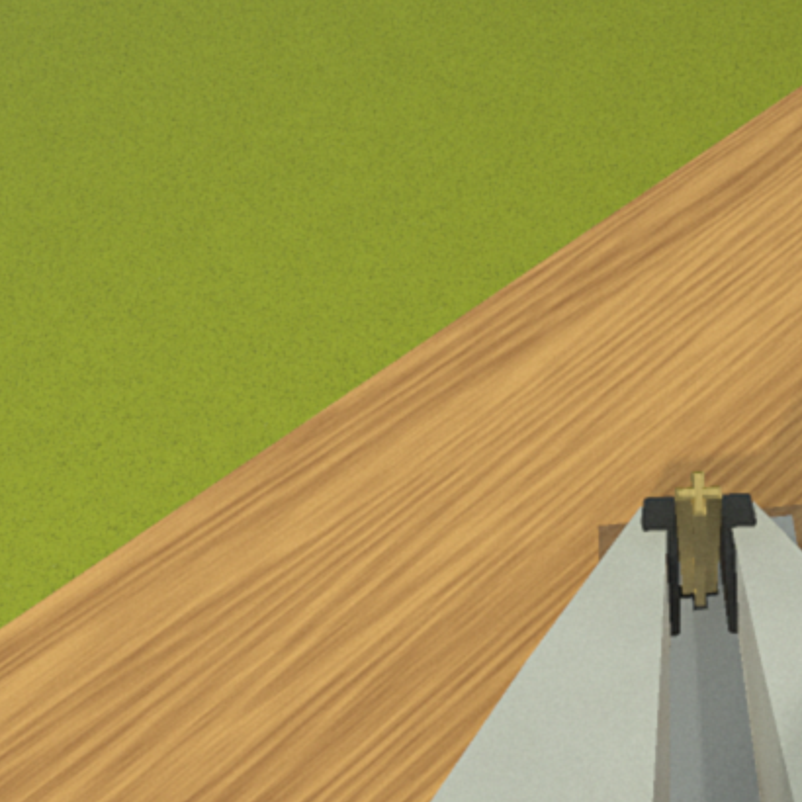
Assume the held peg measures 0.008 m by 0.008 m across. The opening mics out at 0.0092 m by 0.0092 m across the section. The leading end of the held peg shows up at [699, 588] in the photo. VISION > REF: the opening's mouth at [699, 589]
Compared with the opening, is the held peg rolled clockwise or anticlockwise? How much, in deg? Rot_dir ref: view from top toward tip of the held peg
Clockwise, 3°

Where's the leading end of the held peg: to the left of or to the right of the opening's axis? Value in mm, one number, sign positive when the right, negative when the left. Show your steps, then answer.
Tip at [699, 588], opening at [699, 589]
Gap along the axis ≈ 1.7 mm
Pushed straight in, it lands at [699, 590]
Its miss has a component of 0.5 px to the right
Scale that way ≈ 4.19 px/mm
Offset = 0.5 / 4.19 = 0.1 mm
So: 0.1

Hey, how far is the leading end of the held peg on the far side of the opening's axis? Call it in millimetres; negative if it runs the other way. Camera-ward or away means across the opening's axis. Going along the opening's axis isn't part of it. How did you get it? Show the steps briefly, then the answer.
Tip at [699, 588], opening at [699, 589]
Gap along the axis ≈ 1.7 mm
Pushed straight in, it lands at [699, 590]
Its miss has a component of 1.3 px nearer to the camera
Scale that way ≈ 4.21 px/mm
Offset = 1.3 / 4.21 = 0.3 mm
So: -0.3

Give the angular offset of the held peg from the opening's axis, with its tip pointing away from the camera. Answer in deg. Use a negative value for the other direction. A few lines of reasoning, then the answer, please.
If it were straight, the held peg would be seen about 17° from end-on
It's seen about 16° from end-on
Its top leans 17 - 16 = 1° nearer to the camera, so its tip points further from the camera
So: 1

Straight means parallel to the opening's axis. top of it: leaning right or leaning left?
right

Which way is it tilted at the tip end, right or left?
left
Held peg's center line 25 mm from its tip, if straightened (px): [693, 552]
